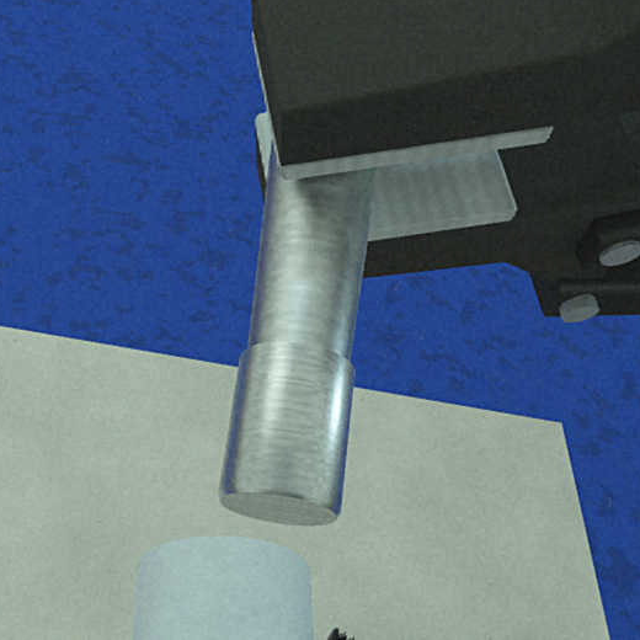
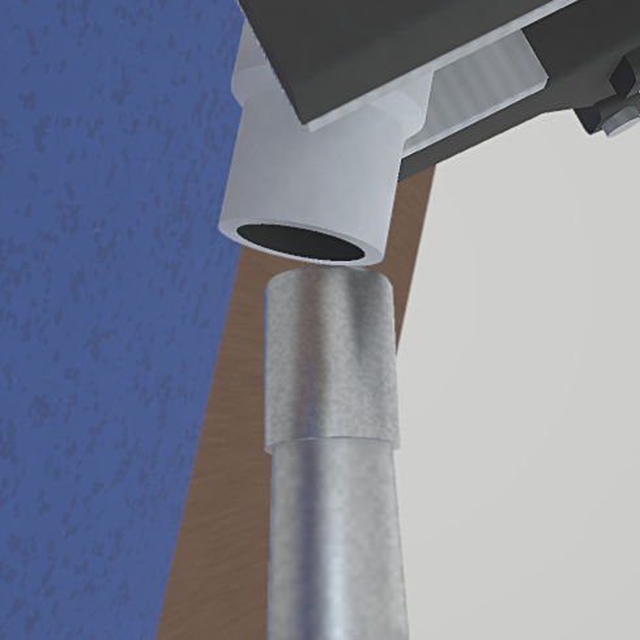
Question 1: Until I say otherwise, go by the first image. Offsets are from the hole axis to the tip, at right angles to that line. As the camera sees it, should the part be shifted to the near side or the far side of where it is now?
the far side
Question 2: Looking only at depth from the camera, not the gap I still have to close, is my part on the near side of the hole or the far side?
It's on the near side.
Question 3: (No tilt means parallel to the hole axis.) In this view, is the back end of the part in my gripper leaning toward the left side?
No
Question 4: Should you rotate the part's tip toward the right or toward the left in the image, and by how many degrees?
Toward the right, 8°
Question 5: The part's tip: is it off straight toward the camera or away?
Away, by 12°.
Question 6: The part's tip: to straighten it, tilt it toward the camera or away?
Toward, by 12°.
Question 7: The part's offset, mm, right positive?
5 mm
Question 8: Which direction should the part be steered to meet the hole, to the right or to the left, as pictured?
It should be steered to the left.
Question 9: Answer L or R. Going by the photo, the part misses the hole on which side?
R
